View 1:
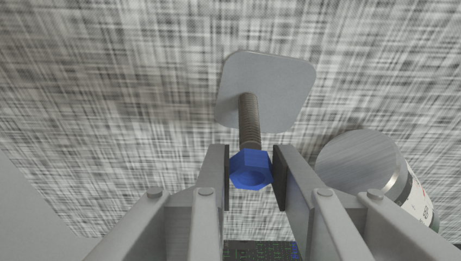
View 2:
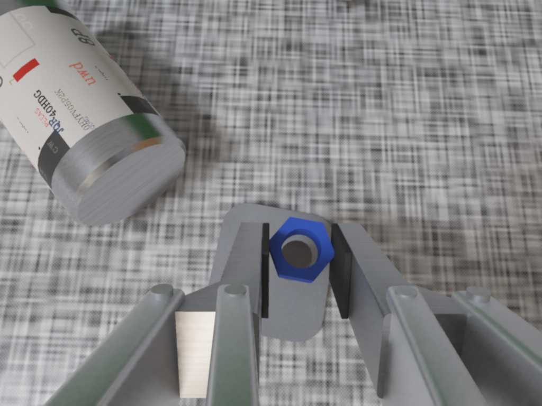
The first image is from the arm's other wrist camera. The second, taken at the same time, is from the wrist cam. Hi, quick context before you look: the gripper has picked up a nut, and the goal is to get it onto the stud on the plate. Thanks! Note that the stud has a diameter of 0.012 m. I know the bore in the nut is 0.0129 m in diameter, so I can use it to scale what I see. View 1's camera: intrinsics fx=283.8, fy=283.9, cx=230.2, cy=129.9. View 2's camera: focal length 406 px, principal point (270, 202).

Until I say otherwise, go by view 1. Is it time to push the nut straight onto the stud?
Yes. It's lined up and straight, so push it straight on.
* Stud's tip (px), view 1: (250, 149)
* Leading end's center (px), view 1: (250, 161)
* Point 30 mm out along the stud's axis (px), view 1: (253, 201)
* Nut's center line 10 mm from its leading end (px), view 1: (251, 178)
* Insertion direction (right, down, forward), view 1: [0.00, -0.72, 0.69]
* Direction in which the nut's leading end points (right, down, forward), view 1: [0.00, -0.72, 0.69]
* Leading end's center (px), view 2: (299, 252)
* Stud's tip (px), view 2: (296, 255)
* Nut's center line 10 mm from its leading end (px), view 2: (301, 248)
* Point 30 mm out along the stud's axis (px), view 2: (303, 241)
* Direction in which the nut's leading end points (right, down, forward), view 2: [-0.01, 0.27, 0.96]
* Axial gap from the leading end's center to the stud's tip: 8.0 mm
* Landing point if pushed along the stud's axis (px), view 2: (297, 256)
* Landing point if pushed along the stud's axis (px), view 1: (249, 148)
